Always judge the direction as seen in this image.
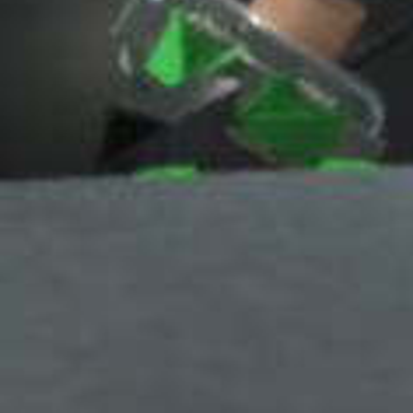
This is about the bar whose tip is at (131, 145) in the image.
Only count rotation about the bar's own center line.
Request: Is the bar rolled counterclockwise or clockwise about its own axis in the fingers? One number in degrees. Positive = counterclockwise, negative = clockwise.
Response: 16
